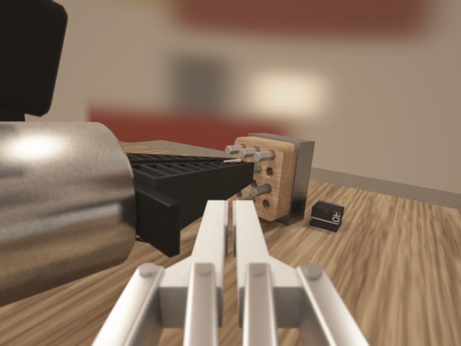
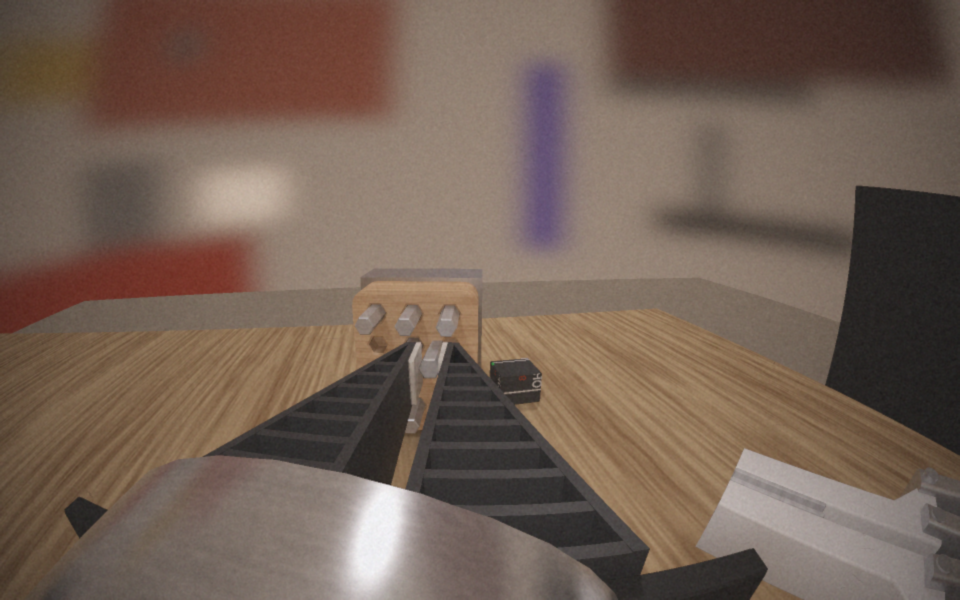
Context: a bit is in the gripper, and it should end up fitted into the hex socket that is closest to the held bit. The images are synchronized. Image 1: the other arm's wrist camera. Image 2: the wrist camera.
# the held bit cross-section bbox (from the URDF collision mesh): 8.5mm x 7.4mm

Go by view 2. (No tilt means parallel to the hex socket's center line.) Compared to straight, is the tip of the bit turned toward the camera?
No
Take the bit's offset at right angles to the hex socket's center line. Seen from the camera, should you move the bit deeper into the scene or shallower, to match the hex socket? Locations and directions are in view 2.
Deeper
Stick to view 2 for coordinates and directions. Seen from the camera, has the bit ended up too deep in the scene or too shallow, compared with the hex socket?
Too shallow
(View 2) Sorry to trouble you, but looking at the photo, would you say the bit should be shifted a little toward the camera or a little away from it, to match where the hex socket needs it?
away
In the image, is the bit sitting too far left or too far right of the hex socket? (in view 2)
Left
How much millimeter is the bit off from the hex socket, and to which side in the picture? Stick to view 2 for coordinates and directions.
5 mm to the left
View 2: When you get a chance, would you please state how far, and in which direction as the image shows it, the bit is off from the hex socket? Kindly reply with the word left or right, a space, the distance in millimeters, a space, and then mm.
left 5 mm
